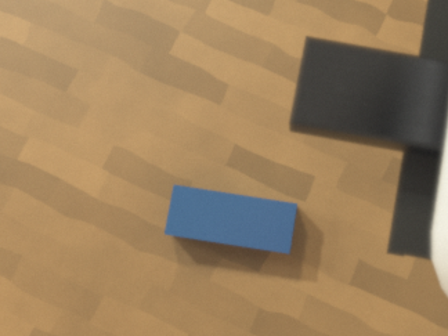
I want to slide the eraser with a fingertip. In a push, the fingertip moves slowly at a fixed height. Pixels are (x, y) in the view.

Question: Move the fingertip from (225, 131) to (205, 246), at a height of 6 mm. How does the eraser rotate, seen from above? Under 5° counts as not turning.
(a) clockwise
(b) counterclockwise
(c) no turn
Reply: b
